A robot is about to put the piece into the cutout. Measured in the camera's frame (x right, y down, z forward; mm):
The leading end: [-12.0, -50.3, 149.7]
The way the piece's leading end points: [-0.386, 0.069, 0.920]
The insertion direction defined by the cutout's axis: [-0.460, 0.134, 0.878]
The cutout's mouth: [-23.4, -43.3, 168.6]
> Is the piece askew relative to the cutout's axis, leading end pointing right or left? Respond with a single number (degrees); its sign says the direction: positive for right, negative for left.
5
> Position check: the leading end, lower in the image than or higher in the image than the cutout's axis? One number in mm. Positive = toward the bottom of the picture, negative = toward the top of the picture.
-4.0
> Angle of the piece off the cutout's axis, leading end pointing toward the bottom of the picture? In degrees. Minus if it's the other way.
-4
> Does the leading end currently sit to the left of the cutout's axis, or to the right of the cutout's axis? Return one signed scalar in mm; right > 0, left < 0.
1.0
